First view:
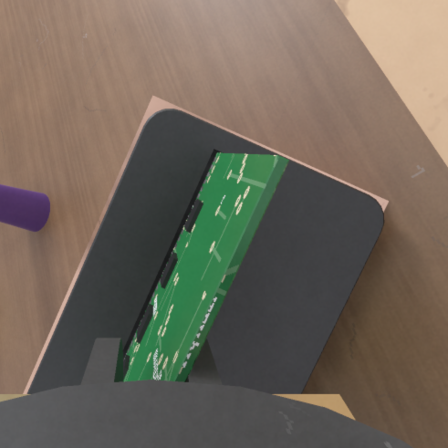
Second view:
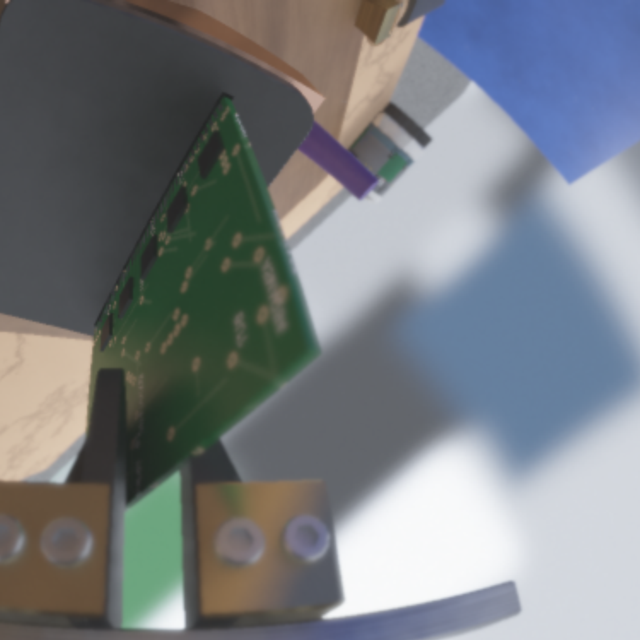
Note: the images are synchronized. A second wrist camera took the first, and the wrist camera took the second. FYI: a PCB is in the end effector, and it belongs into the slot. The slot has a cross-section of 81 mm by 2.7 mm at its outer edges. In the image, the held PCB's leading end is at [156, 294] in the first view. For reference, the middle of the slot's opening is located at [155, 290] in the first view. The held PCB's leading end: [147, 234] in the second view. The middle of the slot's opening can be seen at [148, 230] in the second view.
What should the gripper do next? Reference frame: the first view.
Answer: It's lined up and straight, so slide it straight in.
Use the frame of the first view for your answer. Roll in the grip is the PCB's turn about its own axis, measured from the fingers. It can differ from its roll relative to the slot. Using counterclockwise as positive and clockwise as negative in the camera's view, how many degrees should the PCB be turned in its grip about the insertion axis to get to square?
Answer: +24°
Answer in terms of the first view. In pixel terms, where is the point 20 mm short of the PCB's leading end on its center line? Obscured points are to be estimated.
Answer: [156, 318]
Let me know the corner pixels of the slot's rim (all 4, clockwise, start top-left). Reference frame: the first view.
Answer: [212, 151], [222, 155], [101, 423], [91, 419]
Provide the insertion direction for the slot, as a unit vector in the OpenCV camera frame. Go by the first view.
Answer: [0.00, -0.10, 0.99]
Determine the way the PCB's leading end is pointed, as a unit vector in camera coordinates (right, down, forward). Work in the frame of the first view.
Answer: [0.01, -0.10, 1.00]
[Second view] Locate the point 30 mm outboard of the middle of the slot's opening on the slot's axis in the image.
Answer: [148, 317]
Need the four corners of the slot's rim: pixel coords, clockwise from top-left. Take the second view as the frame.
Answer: [220, 94], [232, 99], [102, 326], [94, 324]
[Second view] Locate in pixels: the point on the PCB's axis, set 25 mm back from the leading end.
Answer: [147, 305]
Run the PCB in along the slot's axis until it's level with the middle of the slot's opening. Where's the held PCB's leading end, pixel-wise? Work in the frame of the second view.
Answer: [147, 229]
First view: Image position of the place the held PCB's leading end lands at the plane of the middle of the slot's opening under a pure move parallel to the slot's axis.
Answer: [156, 292]
